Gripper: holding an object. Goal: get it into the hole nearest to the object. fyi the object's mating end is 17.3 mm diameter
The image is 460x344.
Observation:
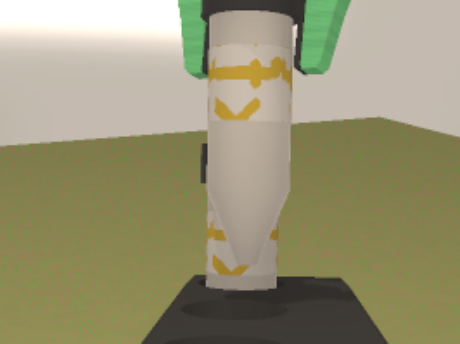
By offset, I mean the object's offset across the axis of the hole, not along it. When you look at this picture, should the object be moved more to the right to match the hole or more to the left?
left
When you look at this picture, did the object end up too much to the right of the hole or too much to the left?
right
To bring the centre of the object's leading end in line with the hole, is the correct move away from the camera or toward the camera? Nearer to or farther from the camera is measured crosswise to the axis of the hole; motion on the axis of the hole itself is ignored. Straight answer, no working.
Toward
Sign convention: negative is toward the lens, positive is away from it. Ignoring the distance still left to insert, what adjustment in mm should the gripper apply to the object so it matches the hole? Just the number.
-10
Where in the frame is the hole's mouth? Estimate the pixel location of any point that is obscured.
x=234, y=309
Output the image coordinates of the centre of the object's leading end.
x=246, y=264
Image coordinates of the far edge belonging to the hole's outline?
x=235, y=299
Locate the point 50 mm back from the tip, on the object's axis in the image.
x=251, y=23
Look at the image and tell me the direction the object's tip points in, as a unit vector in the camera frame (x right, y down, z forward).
[-0.02, 1.00, 0.07]
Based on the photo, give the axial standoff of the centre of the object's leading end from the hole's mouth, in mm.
8 mm
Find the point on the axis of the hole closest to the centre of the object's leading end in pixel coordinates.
x=235, y=270
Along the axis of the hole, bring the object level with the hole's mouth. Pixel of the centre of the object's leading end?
x=245, y=300
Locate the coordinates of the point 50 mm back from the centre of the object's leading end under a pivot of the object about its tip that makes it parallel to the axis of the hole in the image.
x=251, y=23
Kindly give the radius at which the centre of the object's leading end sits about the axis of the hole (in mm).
10 mm
